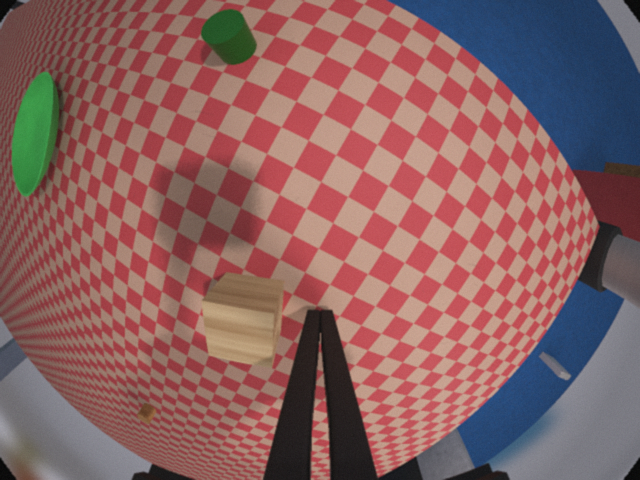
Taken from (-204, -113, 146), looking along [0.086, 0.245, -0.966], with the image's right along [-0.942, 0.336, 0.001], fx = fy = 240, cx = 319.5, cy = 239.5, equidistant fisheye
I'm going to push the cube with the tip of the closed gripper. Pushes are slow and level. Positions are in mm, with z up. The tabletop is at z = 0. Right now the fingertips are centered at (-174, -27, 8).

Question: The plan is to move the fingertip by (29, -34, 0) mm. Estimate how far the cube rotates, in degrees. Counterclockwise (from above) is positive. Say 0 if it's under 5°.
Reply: 34

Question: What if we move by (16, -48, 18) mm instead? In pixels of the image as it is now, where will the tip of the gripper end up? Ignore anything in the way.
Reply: (263, 273)
